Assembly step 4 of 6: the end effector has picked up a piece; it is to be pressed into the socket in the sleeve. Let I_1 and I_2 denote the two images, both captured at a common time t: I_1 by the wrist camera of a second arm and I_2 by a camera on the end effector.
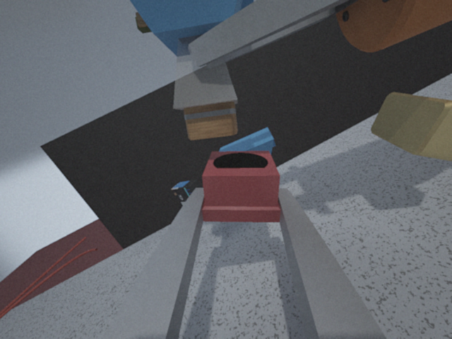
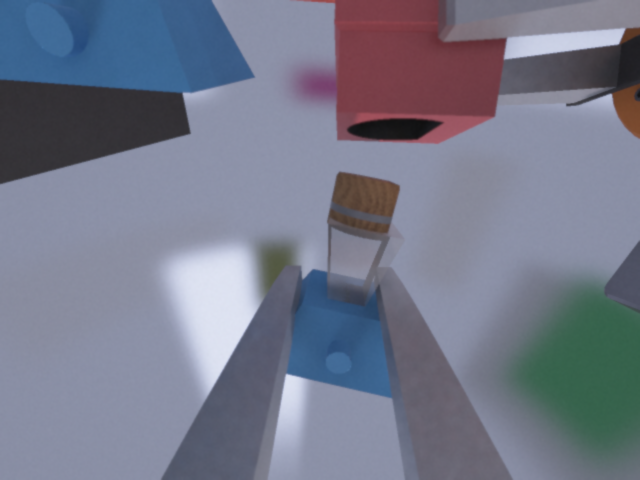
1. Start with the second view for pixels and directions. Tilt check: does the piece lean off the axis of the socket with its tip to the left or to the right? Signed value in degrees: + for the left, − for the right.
-9
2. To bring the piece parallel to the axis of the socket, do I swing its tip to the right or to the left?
Left
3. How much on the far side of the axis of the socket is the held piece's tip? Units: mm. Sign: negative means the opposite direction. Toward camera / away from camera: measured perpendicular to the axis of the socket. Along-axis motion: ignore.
+15
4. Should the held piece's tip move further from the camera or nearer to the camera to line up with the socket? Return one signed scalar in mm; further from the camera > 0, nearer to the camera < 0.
-15
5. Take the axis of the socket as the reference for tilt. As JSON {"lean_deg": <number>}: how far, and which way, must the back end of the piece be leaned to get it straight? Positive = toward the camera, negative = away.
{"lean_deg": 5}
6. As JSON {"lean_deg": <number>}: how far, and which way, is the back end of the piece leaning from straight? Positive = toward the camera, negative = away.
{"lean_deg": -5}
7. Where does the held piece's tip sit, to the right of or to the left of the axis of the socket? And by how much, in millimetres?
Left, 7 mm
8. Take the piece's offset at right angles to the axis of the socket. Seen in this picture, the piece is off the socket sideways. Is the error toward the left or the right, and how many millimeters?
Toward the left, 7 mm
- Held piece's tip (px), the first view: (213, 136)
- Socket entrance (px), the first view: (240, 161)
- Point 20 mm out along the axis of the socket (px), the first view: (240, 127)
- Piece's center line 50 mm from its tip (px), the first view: (199, 40)
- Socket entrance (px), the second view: (397, 131)
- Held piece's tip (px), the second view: (374, 178)
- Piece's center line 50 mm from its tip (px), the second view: (346, 292)
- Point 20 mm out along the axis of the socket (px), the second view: (391, 194)
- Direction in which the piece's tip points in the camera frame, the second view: [0.19, -0.94, -0.29]
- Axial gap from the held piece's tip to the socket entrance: 14 mm
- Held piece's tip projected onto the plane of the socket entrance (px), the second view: (377, 139)
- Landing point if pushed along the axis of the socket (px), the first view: (214, 159)
